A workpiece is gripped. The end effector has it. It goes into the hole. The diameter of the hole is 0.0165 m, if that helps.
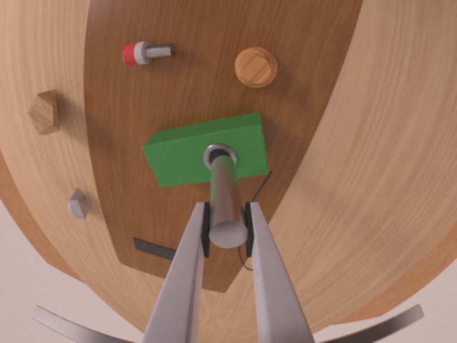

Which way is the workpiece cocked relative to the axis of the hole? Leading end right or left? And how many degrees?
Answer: left, 7.1 degrees
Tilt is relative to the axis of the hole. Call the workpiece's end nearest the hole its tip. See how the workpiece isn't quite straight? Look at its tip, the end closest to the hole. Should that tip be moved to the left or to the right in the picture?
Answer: Right
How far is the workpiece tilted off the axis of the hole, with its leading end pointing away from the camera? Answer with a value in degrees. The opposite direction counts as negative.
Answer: 9.5
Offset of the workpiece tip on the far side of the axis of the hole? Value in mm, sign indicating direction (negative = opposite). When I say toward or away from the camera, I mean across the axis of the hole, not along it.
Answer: -4.6
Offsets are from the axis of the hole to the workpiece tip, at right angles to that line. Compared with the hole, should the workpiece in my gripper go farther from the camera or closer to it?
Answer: It should go farther from the camera.
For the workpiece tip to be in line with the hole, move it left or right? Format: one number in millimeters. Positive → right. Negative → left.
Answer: -3.7
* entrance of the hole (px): (219, 159)
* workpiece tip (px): (223, 166)
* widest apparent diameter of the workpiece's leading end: 23 px
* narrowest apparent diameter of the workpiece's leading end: 21 px
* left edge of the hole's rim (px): (208, 156)
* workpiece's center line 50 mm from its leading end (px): (227, 214)
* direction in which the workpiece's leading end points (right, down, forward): [-0.05, -0.45, 0.89]
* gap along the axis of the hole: 14.2 mm
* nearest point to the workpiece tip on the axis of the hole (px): (216, 170)
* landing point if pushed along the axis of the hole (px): (225, 155)
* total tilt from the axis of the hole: 11.8 degrees
